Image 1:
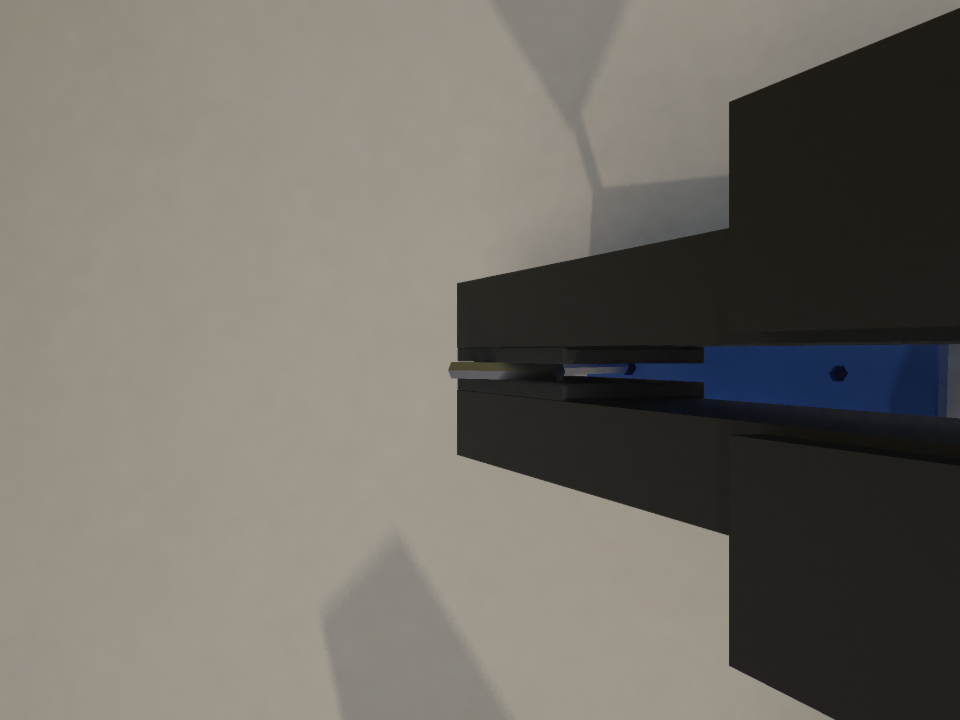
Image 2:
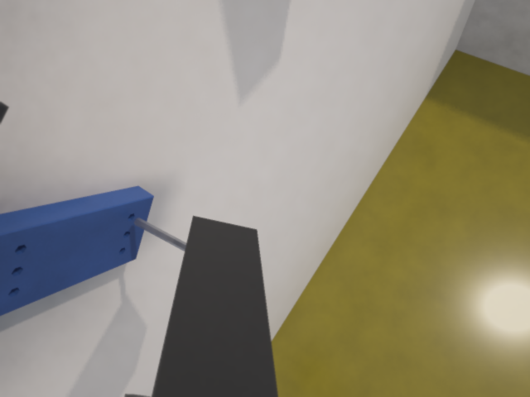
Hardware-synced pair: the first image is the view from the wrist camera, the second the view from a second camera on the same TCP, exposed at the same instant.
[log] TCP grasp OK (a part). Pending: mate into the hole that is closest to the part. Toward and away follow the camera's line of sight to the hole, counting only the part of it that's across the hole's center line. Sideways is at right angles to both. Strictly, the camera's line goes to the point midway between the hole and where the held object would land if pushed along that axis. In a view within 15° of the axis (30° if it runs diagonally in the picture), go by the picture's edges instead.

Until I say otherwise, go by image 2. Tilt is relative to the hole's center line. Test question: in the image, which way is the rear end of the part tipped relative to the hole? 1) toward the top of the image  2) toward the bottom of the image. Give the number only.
1

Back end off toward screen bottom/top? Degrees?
Toward screen top, 5°
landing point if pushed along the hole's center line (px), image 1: (628, 367)
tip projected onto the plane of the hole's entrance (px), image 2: (131, 217)
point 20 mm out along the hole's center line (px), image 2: (168, 243)
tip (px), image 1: (622, 366)
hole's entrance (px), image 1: (628, 367)

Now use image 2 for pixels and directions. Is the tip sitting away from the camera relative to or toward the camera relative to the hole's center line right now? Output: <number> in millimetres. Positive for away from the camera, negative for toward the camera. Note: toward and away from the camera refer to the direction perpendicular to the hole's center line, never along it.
0

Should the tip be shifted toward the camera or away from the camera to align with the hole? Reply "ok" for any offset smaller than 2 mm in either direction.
ok
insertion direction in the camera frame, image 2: [-0.82, -0.47, 0.33]
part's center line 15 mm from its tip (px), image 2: (166, 236)
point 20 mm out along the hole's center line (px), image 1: (584, 360)
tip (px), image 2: (136, 221)
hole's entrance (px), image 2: (131, 217)

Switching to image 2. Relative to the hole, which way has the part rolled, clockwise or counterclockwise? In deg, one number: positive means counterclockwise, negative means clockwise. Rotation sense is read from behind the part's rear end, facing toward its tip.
1
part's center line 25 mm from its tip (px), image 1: (559, 367)
